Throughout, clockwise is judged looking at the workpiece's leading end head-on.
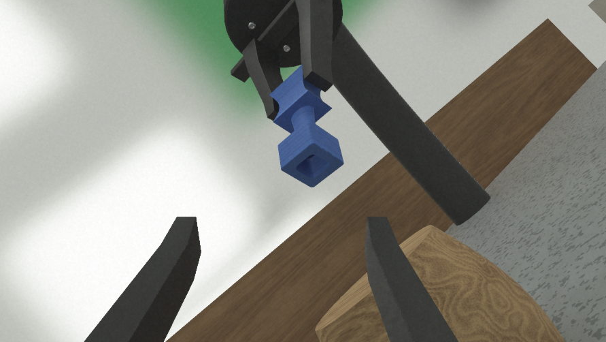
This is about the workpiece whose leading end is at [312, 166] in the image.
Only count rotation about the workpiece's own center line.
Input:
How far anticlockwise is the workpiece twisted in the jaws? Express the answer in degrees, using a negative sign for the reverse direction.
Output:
-5

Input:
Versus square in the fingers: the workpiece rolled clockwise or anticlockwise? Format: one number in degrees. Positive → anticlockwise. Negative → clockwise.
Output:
-5
